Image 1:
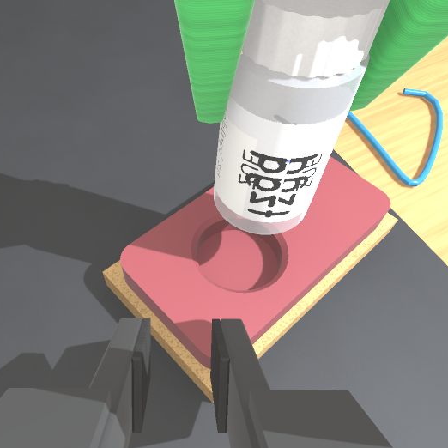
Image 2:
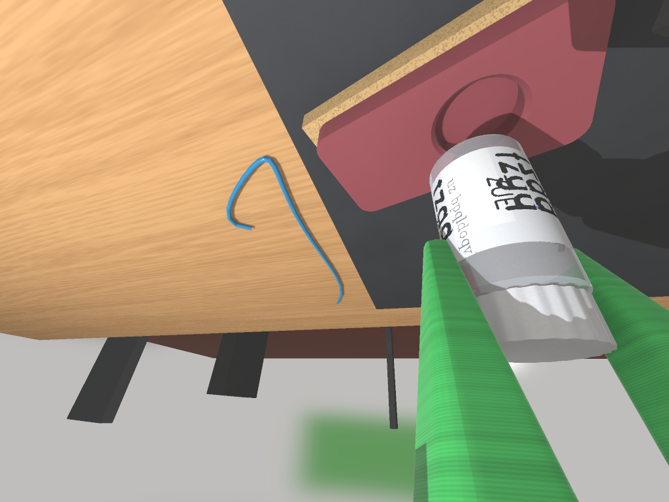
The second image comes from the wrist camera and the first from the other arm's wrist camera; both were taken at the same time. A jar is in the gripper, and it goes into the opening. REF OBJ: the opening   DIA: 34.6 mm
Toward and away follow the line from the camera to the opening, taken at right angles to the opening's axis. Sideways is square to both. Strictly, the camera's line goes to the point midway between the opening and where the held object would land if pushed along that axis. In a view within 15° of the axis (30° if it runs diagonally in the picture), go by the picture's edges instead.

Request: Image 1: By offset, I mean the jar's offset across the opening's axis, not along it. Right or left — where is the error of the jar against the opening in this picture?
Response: Right

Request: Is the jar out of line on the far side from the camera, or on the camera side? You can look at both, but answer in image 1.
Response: On the far side from the camera, 6.6 mm.

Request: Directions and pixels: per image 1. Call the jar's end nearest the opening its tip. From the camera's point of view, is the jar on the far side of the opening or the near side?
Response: The far side

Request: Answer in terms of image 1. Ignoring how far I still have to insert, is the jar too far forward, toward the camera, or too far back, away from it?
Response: It's too far back.
